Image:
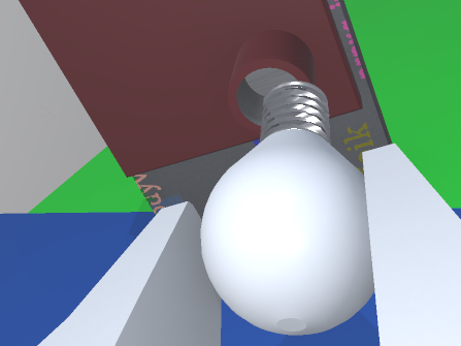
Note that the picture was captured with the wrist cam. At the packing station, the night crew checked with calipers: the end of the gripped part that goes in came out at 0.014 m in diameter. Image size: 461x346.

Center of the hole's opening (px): (270, 98)
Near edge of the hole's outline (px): (273, 68)
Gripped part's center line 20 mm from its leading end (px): (294, 178)
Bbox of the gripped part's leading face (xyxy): [263, 79, 327, 125]
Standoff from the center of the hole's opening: 5 mm
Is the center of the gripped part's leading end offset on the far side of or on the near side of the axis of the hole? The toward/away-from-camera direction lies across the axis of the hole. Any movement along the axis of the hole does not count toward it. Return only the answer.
Near side
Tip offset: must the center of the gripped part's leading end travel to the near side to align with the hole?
No
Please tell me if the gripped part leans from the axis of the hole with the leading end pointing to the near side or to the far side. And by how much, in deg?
15° to the near side
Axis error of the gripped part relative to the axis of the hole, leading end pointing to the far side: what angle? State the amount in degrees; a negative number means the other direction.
-15
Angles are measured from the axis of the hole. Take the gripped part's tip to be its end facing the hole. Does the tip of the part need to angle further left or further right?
Further right
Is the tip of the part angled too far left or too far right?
Too far left
